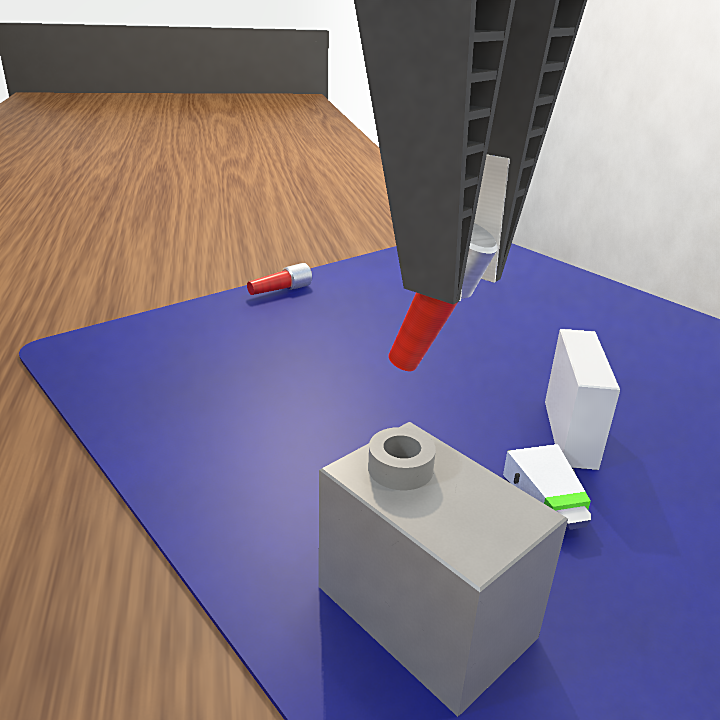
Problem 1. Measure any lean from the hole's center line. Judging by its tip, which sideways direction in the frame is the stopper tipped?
Left

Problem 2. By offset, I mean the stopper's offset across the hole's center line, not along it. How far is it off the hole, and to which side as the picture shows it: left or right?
1.9 mm to the left

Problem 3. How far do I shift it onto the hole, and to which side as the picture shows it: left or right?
1.9 mm to the right

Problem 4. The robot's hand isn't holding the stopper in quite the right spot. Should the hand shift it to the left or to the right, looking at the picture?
It should shift it to the right.

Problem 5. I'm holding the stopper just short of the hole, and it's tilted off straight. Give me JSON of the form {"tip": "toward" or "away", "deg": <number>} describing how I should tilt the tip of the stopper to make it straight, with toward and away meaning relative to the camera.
{"tip": "toward", "deg": 6}

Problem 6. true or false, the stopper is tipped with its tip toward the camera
false

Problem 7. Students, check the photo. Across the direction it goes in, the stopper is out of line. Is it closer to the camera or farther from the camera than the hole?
Farther
